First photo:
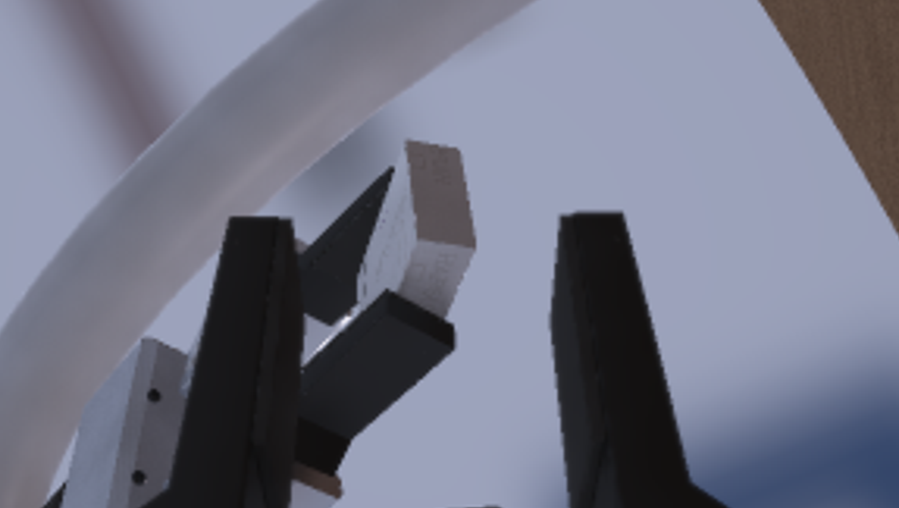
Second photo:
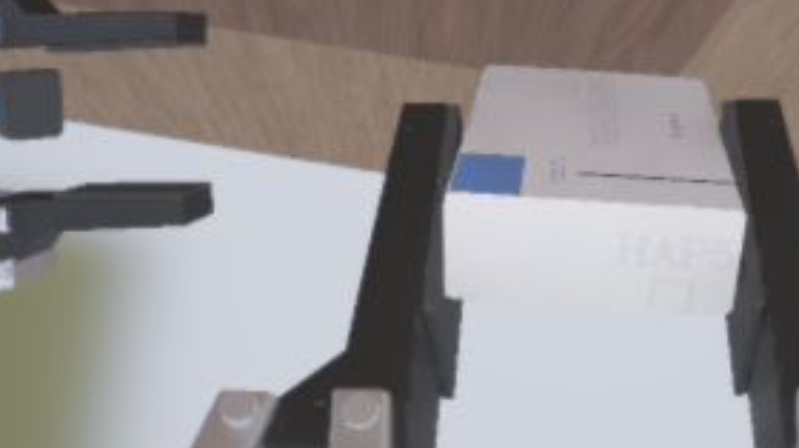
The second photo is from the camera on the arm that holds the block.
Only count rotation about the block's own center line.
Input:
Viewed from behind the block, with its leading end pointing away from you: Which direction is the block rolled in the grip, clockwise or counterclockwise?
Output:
clockwise
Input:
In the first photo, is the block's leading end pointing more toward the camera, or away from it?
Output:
toward
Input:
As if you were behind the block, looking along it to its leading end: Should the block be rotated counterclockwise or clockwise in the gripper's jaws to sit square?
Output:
counterclockwise
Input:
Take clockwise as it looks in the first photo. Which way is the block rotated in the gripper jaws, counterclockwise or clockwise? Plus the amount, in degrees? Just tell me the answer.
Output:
counterclockwise, 5°
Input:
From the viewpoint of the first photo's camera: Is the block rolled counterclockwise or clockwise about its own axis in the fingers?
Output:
counterclockwise
